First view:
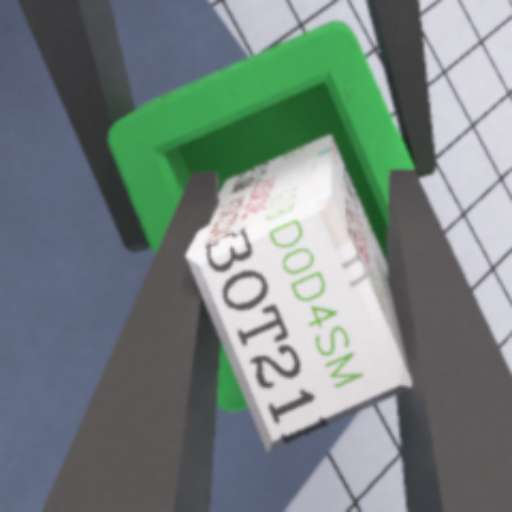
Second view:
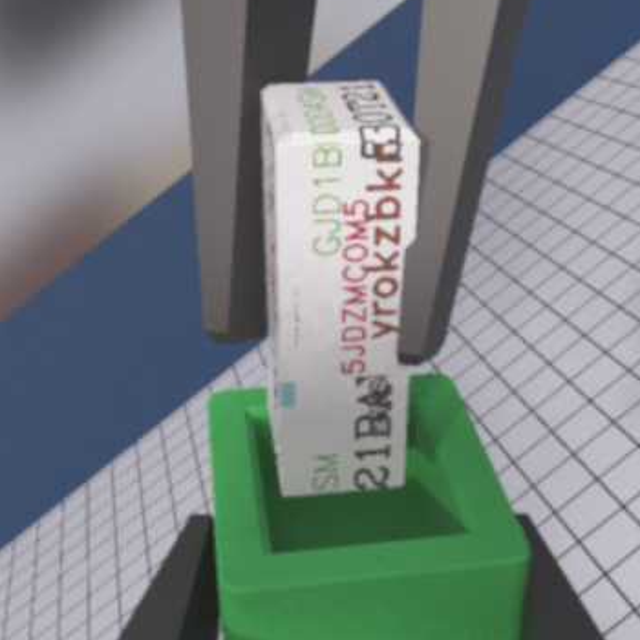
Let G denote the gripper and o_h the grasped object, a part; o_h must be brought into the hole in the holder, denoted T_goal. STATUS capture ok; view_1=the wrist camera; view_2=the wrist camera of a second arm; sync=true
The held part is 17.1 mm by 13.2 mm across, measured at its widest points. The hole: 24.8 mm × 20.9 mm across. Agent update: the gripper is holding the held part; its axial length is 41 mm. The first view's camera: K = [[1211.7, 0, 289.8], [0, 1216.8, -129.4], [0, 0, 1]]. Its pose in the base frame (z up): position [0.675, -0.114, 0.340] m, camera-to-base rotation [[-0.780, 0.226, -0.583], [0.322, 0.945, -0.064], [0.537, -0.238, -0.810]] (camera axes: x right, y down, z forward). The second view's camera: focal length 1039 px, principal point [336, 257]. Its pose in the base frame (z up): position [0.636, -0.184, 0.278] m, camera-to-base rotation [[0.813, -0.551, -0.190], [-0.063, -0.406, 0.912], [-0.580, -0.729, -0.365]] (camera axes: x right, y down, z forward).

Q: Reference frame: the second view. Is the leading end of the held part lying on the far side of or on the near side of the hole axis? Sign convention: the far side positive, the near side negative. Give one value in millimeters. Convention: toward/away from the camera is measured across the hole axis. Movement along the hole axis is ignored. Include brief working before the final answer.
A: Leading end at [332, 450], hole at [352, 464]
Gap along the axis ≈ 0.8 mm
Pushed straight in, it lands at [332, 456]
Its miss has a component of 7.9 px to the far side
Scale that way ≈ 5.34 px/mm
Offset = 7.9 / 5.34 = 1.5 mm
Answer: 1.5

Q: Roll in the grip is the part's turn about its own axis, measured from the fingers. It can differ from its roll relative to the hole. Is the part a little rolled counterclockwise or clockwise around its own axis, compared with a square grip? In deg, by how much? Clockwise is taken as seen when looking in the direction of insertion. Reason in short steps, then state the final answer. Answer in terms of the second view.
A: Across its leading end, its midline runs from [283, 454] to [380, 446]
Square in the fingers, that would run from [285, 442] to [379, 458]
So it's rolled about 23° counterclockwise
Answer: Counterclockwise, 23°

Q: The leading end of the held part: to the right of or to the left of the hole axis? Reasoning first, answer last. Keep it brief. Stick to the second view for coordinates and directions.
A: Leading end at [332, 450], hole at [352, 464]
Gap along the axis ≈ 0.8 mm
Pushed straight in, it lands at [332, 456]
Its miss has a component of 20.1 px left
Scale that way ≈ 8.69 px/mm
Offset = 20.1 / 8.69 = 2.3 mm
Answer: Left

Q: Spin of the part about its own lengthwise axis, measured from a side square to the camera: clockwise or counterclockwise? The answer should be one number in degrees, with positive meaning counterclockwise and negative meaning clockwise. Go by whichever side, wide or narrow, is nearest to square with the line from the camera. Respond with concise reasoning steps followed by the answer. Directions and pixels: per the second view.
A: Across its leading end, its midline runs from [283, 454] to [380, 446]
Square to the camera, that would run from [283, 449] to [381, 450]
So it's rolled about 9° counterclockwise
Answer: 9
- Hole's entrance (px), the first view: [286, 216]
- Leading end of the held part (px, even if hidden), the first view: [308, 225]
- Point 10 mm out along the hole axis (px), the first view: [283, 233]
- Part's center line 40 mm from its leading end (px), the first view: [299, 319]
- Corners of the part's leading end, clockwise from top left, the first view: [237, 183], [326, 144], [379, 267], [290, 307]
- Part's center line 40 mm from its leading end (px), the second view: [334, 118]
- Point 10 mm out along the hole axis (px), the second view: [352, 390]
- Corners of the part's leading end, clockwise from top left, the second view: [276, 416], [368, 409], [393, 487], [290, 496]
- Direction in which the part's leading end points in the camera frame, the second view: [-0.01, 0.90, 0.44]
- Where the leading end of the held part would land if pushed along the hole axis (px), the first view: [308, 224]
